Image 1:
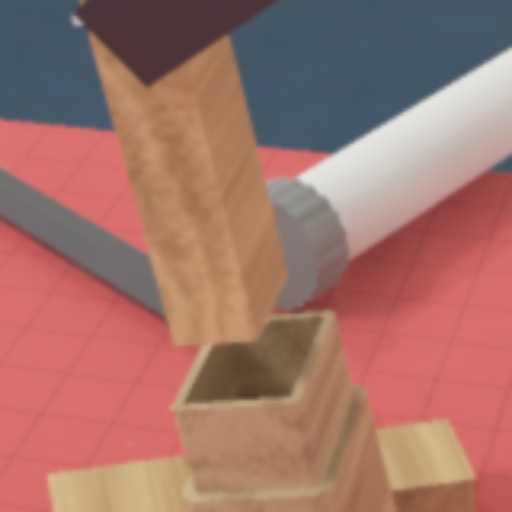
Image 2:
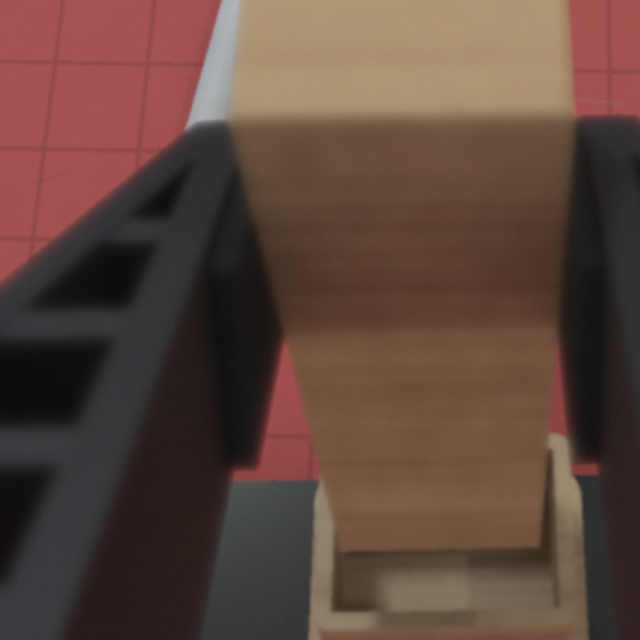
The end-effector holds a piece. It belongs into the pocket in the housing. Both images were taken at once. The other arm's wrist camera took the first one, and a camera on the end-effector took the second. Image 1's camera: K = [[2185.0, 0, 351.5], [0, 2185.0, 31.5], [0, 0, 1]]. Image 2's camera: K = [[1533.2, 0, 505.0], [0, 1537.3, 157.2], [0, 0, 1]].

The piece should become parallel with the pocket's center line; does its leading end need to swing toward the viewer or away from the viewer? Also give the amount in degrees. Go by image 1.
0 deg

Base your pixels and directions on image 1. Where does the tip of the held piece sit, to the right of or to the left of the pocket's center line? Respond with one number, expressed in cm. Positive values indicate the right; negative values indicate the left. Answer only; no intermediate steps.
-0.14

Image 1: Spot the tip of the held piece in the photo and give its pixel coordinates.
(233, 311)

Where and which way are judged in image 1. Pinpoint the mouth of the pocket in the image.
(255, 359)

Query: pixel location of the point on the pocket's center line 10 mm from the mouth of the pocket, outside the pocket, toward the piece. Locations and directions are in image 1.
(240, 302)

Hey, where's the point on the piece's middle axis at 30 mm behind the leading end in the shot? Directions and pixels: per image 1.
(186, 133)

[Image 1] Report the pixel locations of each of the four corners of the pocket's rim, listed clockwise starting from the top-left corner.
(222, 324), (324, 316), (290, 397), (182, 404)

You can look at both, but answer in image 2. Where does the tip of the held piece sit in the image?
(440, 485)

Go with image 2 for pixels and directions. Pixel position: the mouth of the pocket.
(445, 528)

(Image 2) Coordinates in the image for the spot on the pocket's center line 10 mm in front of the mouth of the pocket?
(443, 493)

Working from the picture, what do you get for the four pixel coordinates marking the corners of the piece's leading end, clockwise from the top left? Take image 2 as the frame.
(345, 424), (535, 420), (539, 548), (340, 552)

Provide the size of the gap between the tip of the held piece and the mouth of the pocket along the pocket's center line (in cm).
0.87 cm

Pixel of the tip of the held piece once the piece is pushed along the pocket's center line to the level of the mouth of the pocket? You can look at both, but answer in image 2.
(442, 515)

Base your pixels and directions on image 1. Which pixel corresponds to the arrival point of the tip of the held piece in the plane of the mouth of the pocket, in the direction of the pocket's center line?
(246, 361)
